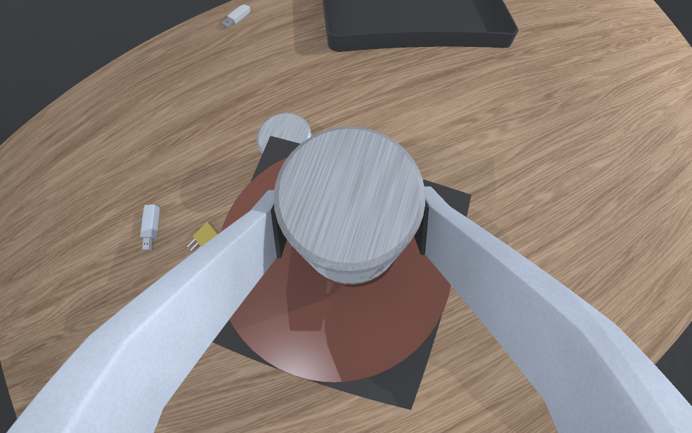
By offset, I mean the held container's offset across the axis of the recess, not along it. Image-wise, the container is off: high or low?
Low
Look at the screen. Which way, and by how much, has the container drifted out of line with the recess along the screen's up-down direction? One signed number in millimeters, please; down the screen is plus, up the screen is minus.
+0.9 mm
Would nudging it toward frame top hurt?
No
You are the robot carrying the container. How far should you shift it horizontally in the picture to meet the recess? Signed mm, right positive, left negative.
+0.9 mm
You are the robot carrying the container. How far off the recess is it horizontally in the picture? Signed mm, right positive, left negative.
-0.9 mm
